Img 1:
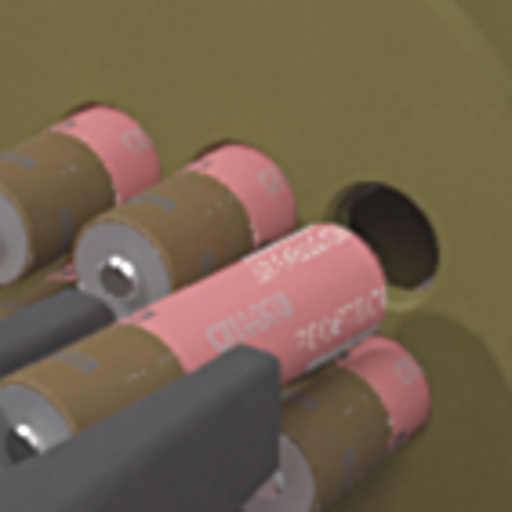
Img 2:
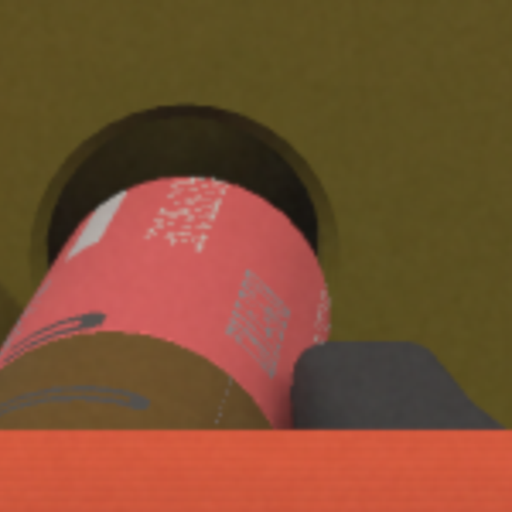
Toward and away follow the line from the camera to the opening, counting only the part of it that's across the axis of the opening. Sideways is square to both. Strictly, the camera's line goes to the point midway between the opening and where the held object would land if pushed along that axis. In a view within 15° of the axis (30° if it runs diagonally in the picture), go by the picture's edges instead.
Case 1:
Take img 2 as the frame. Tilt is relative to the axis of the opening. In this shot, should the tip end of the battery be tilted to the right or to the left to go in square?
It should be tilted to the left.
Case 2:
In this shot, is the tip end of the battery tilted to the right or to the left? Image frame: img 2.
It's tilted to the right.
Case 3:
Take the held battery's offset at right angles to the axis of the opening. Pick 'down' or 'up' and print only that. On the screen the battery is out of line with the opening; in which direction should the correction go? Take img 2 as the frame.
up
